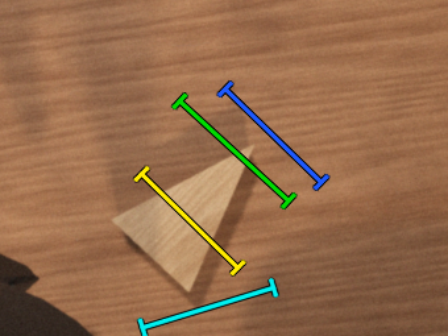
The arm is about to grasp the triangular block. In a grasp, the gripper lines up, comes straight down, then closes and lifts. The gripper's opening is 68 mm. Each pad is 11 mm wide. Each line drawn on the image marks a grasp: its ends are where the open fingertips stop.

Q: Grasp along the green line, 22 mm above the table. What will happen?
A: A finger catches its edge, and pushes it aside.
